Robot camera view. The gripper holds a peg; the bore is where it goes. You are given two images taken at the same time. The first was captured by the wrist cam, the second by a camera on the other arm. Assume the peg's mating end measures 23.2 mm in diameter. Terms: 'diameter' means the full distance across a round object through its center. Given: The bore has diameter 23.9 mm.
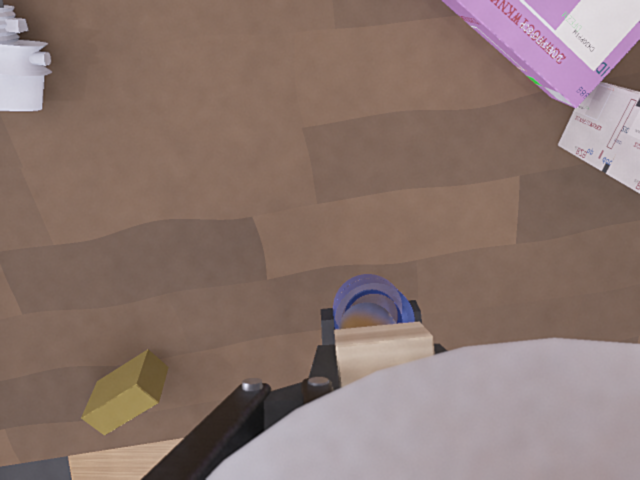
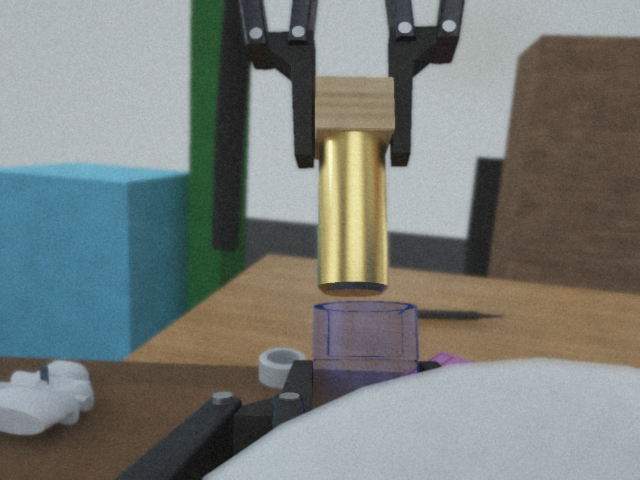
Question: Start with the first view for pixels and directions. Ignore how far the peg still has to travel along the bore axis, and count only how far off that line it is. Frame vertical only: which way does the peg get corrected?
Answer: Toward the top

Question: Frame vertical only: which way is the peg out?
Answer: Toward the bottom

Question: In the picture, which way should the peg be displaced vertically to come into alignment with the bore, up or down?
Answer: Up

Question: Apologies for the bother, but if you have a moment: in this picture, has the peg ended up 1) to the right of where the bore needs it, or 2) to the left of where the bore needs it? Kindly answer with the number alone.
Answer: 2
